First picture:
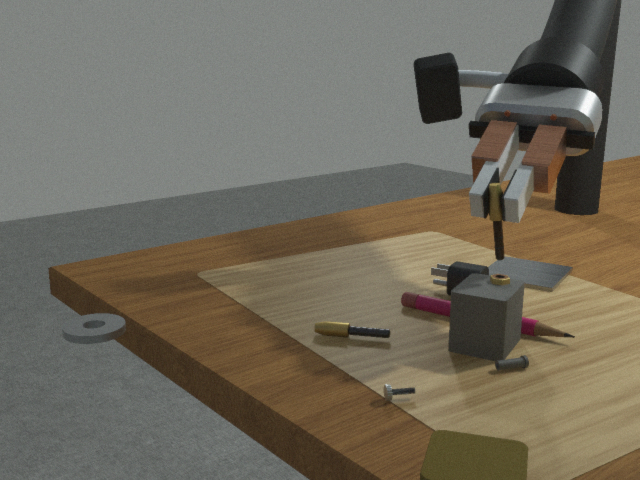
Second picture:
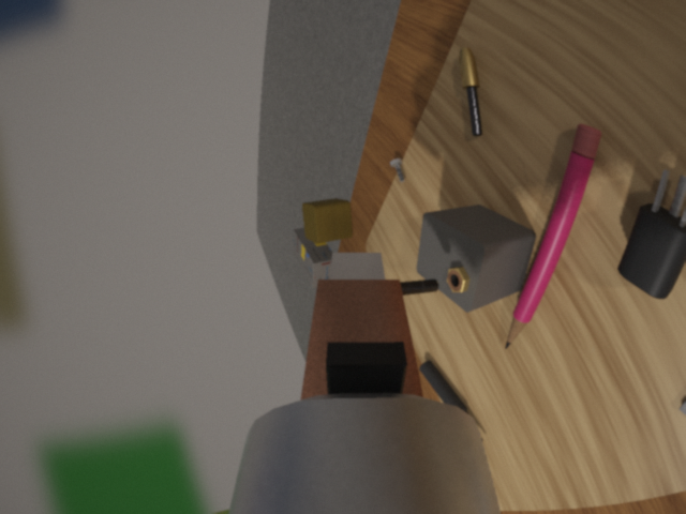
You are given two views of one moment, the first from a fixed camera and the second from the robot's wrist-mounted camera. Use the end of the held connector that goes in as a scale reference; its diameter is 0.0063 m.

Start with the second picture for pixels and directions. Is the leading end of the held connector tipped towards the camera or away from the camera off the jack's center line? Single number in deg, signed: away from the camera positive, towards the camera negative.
-1.8
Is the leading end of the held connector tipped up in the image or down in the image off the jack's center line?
down
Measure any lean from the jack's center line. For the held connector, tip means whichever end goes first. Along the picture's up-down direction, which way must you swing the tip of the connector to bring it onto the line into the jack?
Upward
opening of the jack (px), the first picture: (500, 276)
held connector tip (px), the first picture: (500, 259)
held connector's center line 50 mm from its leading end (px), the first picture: (495, 190)
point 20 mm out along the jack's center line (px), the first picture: (502, 249)
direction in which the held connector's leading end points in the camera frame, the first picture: [0.14, 0.94, 0.32]
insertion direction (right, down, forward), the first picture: [0.00, 0.96, 0.27]
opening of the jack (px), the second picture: (454, 280)
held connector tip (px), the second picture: (436, 285)
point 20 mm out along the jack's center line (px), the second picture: (423, 290)
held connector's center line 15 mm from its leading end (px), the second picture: (409, 287)
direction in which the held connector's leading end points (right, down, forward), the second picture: [0.94, -0.05, 0.33]
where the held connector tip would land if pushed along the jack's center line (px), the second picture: (455, 279)
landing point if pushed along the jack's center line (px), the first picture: (499, 276)
